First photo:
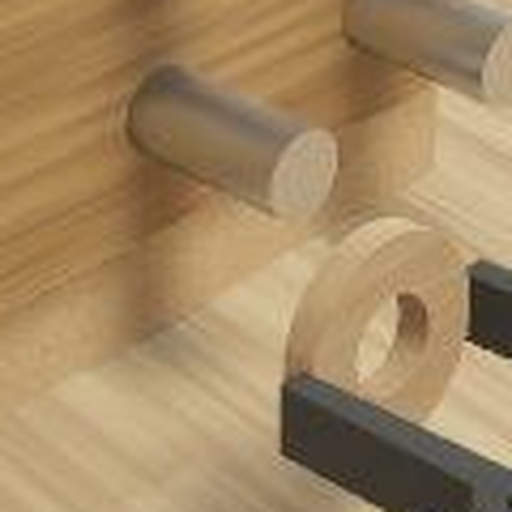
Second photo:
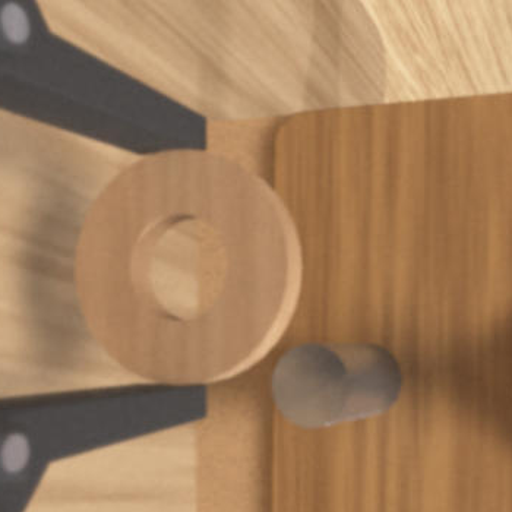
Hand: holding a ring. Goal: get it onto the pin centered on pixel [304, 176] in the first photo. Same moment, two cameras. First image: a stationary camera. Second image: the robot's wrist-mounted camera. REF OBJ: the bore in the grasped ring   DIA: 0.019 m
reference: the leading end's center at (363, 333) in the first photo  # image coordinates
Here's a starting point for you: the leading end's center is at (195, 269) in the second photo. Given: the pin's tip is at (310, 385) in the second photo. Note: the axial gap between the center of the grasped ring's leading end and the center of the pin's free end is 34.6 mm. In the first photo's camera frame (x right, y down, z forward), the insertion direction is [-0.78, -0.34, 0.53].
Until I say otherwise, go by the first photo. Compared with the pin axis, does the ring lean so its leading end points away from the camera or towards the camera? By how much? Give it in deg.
away, 2 degrees
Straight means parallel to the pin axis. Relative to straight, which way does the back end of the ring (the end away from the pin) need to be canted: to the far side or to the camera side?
Far side
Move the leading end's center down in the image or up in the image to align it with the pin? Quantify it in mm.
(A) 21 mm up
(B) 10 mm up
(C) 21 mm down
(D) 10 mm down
A
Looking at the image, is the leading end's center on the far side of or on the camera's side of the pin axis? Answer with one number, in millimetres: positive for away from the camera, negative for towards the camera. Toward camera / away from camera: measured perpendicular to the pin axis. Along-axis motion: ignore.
-13
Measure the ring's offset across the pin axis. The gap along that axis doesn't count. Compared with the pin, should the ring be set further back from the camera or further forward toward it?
Further back
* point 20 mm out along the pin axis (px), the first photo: (386, 214)
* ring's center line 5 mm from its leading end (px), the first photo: (384, 342)
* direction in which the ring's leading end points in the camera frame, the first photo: [-0.78, -0.27, 0.56]
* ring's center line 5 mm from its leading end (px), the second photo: (182, 267)
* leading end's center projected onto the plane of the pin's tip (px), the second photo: (277, 282)
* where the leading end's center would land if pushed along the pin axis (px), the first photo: (218, 261)
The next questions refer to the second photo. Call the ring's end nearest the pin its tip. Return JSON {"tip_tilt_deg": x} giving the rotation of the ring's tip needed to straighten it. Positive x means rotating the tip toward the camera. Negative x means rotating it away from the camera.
{"tip_tilt_deg": 4}
